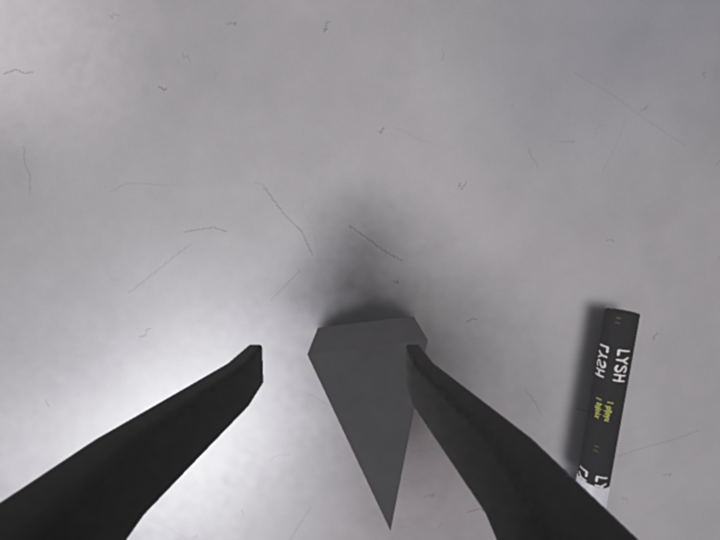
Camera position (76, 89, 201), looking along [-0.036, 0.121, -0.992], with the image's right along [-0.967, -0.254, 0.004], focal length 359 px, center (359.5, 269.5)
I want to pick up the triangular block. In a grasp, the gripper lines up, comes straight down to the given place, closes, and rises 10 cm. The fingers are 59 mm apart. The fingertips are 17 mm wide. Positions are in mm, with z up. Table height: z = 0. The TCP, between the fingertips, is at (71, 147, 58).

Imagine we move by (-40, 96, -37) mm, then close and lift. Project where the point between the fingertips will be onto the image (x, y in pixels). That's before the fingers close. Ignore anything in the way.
(367, 517)

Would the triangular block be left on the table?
Yes.

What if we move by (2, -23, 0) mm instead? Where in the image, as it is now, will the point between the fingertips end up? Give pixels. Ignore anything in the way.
(342, 310)

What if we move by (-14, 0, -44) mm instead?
(364, 338)

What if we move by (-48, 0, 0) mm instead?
(445, 392)

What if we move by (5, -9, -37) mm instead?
(334, 317)

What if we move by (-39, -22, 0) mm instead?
(438, 337)

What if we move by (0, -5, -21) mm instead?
(339, 337)

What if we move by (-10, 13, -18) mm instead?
(350, 381)

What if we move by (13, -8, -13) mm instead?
(311, 329)
